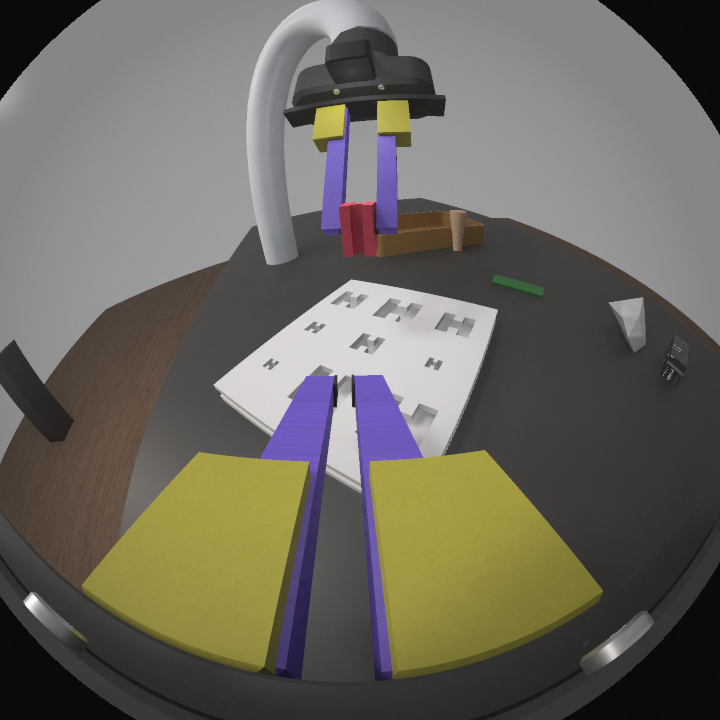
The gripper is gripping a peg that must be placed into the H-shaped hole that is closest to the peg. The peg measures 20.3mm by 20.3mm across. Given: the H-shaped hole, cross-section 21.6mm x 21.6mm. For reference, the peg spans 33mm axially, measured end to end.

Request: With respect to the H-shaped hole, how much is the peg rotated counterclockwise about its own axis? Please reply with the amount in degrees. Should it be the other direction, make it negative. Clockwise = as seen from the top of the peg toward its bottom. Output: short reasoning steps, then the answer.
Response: Across its bottom, its midline runs from (346, 252) to (376, 251)
Matched to the H-shaped hole, that would run from (349, 250) to (374, 253)
So it's rolled about 23° counterclockwise
Answer: 23
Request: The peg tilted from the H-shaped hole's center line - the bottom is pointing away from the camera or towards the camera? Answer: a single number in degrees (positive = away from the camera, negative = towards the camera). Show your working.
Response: If it were straight, the peg would be seen about 72° from end-on
It's seen about 73° from end-on
Its top leans 73 - 72 = 1° away from the camera, so its bottom points towards the camera
Answer: -1
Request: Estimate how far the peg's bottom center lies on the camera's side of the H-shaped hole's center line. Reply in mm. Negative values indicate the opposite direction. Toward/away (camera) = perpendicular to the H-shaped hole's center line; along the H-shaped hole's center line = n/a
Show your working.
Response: Bottom at (361, 252), H-shaped hole at (367, 343)
Gap along the axis ≈ 73.5 mm
Pushed straight in, it lands at (371, 339)
Its miss has a component of 3.4 px away from the camera
Scale that way ≈ 0.75 px/mm
Offset = 3.4 / 0.75 = 4.5 mm
Answer: -4.5
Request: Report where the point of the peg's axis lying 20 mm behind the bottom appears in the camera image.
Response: (359, 223)
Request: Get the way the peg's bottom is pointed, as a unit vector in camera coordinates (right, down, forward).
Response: [0.08, 0.79, 0.61]
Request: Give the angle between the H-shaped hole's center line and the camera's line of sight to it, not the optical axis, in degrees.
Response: 53
